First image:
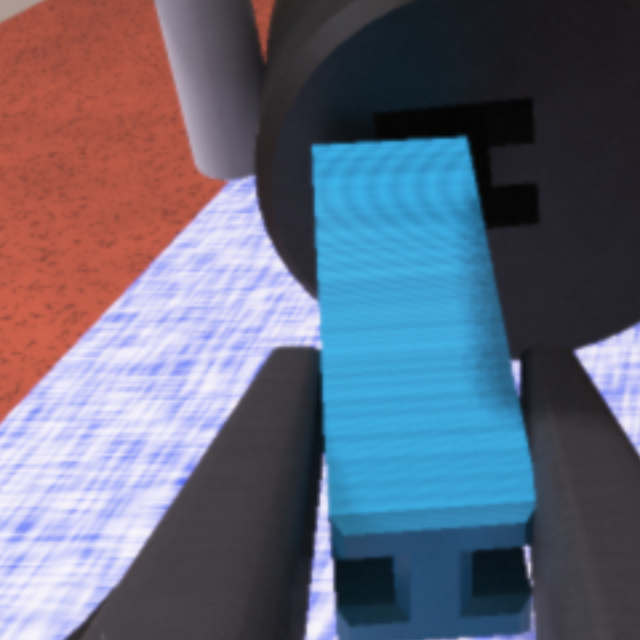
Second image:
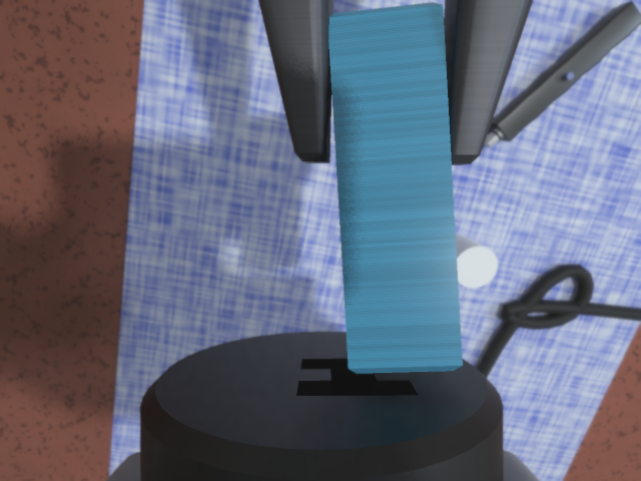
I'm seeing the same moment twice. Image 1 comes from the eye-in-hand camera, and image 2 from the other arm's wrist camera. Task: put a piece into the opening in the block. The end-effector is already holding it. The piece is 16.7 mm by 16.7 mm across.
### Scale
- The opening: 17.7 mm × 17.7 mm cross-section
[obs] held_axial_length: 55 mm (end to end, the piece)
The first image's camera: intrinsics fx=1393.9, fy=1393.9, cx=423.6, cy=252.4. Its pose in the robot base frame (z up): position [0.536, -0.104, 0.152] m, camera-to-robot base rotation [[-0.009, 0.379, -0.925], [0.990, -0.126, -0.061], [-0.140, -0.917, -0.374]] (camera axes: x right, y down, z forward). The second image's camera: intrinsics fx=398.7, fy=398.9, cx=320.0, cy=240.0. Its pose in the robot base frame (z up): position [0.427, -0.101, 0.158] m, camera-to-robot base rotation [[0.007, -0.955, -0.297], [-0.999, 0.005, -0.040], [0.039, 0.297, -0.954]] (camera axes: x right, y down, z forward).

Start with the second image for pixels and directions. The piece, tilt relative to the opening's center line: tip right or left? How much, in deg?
right, 3 degrees

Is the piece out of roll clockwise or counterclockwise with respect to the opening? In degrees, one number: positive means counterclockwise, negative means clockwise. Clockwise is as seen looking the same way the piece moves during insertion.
-5

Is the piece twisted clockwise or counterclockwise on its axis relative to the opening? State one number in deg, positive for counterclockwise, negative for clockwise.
-5

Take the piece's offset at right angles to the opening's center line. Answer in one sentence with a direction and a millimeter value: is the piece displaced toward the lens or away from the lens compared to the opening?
It is displaced 2.1 mm away from the lens.

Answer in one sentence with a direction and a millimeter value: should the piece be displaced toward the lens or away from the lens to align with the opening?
It should be displaced 2.1 mm toward the lens.

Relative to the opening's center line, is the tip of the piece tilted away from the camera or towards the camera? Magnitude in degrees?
away, 1 degree

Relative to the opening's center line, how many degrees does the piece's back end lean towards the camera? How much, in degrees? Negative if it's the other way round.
1

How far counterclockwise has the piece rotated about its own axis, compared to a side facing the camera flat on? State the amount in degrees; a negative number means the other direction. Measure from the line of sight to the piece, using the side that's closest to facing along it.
5

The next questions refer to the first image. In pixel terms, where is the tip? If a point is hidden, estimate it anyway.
(390, 197)

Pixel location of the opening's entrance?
(458, 170)

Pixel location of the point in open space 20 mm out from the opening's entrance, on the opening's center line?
(468, 283)

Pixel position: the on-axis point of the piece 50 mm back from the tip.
(430, 543)

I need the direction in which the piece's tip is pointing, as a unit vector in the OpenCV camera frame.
[-0.09, -0.62, 0.78]

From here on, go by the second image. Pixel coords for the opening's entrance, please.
(352, 374)

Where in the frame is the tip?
(399, 357)

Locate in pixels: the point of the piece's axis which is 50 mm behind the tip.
(382, 59)

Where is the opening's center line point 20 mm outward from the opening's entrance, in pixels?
(352, 254)

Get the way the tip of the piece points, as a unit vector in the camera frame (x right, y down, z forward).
[0.06, 1.00, 0.02]

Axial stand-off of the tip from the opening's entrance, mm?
2.5 mm

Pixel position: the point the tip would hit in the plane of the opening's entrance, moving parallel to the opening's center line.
(399, 372)

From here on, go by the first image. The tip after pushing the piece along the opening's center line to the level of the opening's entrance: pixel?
(390, 184)

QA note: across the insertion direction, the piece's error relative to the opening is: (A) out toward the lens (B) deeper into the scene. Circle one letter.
B

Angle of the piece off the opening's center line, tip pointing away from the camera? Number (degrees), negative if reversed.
1
